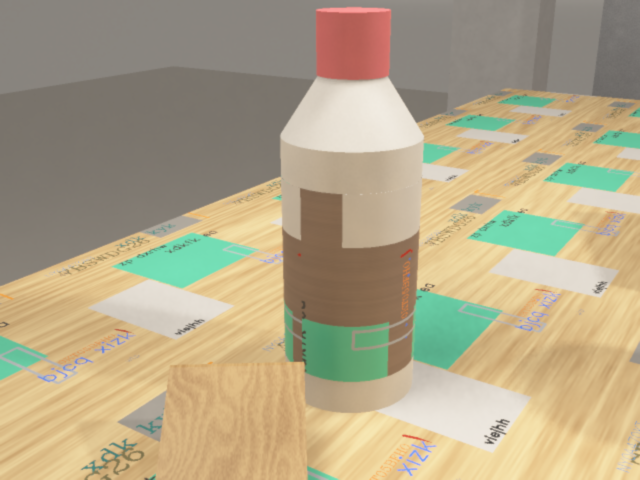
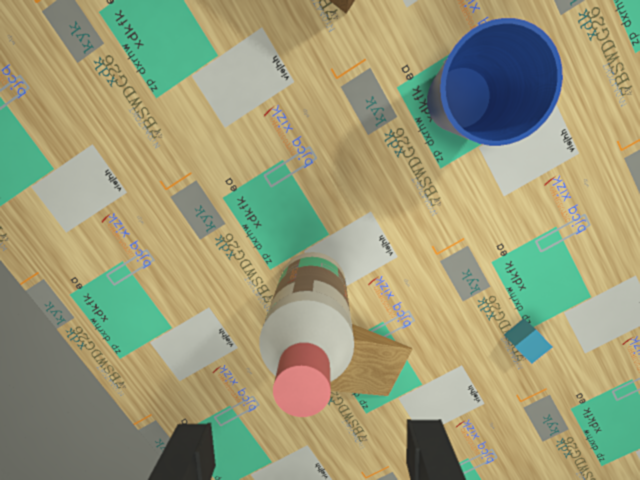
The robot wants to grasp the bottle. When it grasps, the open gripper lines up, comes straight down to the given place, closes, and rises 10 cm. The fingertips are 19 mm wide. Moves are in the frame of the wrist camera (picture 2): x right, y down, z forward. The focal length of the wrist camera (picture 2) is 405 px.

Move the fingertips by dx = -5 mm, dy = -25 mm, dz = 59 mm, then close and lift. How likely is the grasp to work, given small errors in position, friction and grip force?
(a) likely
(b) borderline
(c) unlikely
b

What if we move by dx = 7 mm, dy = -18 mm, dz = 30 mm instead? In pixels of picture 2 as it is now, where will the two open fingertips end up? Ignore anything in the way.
[247, 371] and [408, 367]

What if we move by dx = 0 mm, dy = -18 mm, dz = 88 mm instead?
[252, 339] and [374, 336]

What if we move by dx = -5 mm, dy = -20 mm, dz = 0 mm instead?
[200, 392] and [392, 389]

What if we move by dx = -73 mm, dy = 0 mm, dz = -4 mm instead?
[14, 449] and [209, 446]

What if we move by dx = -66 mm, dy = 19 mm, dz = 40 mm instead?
[98, 442] and [250, 440]

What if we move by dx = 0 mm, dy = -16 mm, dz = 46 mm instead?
[238, 363] and [386, 360]
